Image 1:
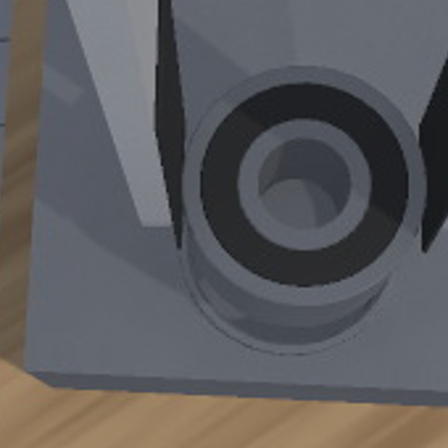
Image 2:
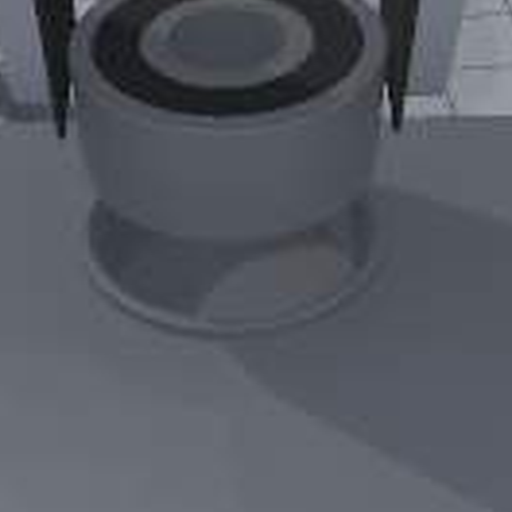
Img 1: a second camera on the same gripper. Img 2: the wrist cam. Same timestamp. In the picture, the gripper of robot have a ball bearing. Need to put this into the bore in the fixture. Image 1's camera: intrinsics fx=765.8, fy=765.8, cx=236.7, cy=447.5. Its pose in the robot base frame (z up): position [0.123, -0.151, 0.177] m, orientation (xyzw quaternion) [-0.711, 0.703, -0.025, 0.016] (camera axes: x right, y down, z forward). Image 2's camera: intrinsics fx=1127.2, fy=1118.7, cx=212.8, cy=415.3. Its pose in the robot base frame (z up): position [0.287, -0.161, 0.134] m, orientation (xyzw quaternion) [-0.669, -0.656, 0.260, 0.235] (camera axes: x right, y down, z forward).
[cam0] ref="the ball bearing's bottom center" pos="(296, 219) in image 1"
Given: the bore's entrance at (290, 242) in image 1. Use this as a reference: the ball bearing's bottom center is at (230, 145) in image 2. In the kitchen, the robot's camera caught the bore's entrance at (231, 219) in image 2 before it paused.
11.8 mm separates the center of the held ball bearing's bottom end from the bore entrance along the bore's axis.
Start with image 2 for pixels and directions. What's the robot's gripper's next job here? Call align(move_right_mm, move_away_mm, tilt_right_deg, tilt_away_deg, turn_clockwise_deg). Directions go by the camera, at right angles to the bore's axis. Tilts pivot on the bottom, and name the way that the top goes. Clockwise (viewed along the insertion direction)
align(-0.1, 0.0, 0, 0, 0)
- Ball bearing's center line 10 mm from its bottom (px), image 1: (301, 196)
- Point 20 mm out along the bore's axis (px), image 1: (301, 200)
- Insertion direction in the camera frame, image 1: [-0.01, 0.06, 1.00]
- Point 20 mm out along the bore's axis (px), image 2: (227, 88)
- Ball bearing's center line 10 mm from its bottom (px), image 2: (228, 75)
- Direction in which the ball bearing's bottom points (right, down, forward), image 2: [0.04, 0.65, 0.76]
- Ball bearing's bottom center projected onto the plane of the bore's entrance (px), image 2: (232, 219)
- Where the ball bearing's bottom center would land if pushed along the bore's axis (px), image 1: (290, 242)

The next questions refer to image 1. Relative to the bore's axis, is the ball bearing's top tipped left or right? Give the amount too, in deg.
0°
